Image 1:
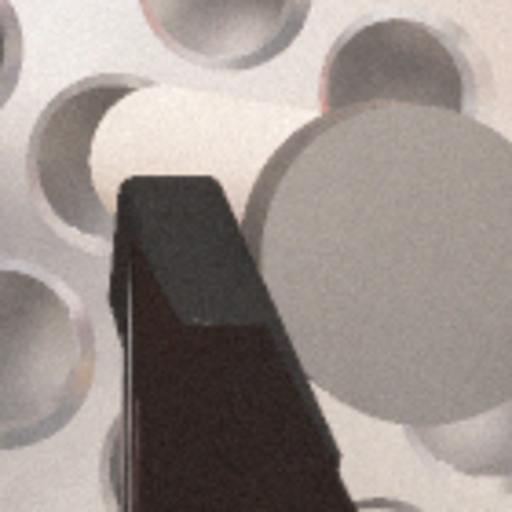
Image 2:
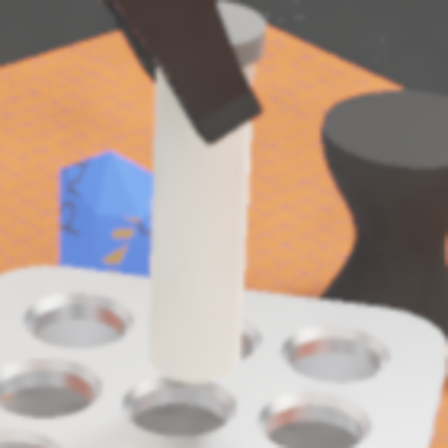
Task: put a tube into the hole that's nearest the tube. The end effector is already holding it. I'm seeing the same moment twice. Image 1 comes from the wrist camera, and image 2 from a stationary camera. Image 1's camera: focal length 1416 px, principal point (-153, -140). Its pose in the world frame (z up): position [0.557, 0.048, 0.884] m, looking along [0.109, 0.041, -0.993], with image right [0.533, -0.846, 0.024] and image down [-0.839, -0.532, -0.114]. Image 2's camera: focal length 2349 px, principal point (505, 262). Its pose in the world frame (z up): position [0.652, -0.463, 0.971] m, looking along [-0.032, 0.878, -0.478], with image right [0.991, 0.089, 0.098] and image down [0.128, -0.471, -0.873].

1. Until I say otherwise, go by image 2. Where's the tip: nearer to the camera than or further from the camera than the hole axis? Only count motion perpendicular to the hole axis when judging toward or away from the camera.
nearer
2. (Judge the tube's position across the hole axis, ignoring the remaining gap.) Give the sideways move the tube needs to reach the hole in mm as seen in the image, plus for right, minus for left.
-2.9 mm
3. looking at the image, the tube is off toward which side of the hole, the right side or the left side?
the right side
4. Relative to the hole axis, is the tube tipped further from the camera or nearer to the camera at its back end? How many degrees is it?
0°
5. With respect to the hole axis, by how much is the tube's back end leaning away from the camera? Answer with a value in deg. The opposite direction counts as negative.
0
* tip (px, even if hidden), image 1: (163, 161)
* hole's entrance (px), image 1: (116, 164)
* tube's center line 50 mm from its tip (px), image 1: (278, 207)
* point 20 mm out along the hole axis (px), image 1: (148, 178)
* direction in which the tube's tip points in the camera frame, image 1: [-0.02, 0.12, 0.99]
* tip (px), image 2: (193, 361)
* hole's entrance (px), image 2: (179, 405)
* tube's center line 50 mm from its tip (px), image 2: (201, 167)
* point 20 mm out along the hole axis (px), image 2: (182, 332)
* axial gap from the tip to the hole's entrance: 14.0 mm
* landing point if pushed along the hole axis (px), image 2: (191, 412)
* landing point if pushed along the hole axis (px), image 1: (140, 152)
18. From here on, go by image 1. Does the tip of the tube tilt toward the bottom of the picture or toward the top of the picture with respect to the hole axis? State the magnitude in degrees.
0°
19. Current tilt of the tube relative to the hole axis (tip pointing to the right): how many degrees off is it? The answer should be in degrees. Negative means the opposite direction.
0
